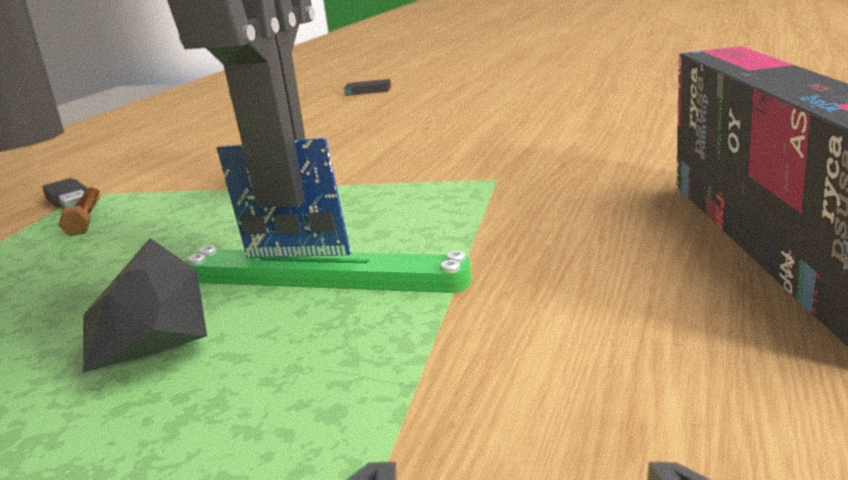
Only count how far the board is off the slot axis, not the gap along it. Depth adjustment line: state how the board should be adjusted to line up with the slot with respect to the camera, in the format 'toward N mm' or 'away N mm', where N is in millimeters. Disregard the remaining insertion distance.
toward 3.0 mm
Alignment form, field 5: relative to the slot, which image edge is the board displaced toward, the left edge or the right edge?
Left edge
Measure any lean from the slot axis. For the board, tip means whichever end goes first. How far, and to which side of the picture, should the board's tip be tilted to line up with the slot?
3° to the left
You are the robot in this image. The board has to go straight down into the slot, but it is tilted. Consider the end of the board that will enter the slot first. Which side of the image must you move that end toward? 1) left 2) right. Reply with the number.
1
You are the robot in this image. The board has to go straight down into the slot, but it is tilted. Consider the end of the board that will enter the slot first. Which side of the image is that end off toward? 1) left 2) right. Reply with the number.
2
